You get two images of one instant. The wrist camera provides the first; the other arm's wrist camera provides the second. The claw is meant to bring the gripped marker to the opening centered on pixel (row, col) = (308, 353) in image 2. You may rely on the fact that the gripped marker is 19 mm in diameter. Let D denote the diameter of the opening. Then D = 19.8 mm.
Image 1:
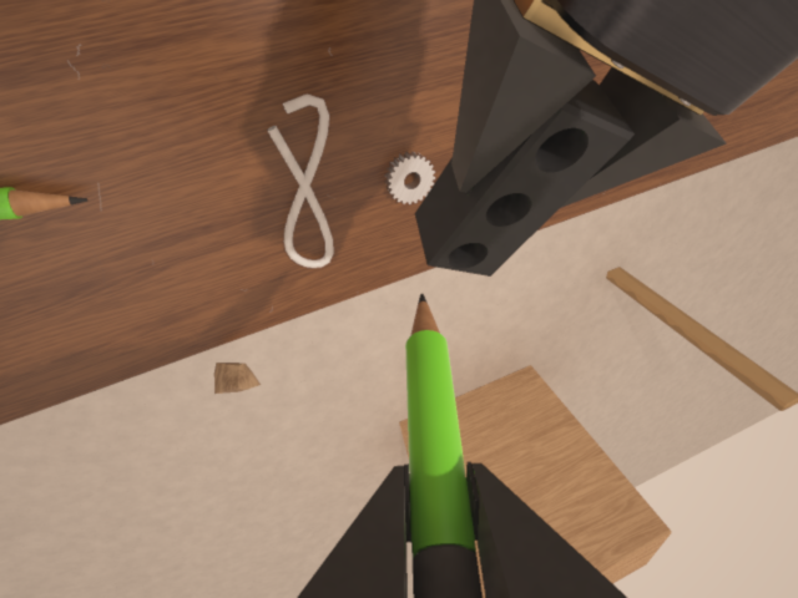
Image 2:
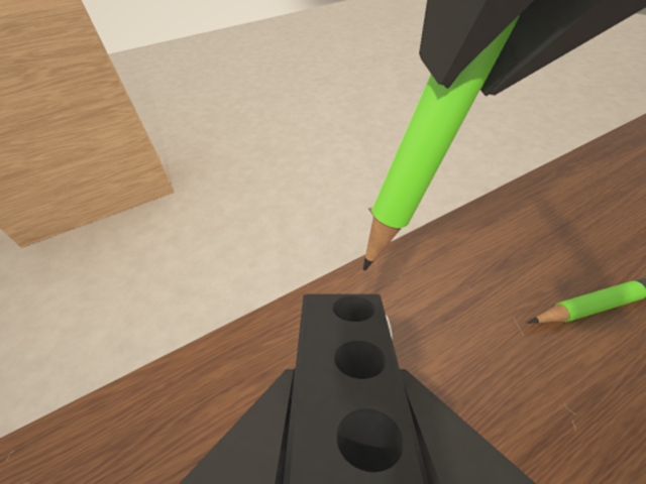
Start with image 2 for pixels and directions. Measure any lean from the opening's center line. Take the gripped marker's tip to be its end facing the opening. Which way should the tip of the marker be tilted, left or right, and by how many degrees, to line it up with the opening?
Right, 17 degrees
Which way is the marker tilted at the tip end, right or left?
Left
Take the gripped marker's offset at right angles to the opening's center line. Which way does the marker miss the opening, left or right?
right
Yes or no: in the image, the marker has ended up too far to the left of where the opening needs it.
No
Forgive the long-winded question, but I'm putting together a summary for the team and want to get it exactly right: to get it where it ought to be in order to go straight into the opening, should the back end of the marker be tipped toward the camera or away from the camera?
Away
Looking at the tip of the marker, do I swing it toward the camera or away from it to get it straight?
Toward
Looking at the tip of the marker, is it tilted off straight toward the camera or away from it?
Away
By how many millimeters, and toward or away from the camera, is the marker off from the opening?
33.2 mm away from the camera.
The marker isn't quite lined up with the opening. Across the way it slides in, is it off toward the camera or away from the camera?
away
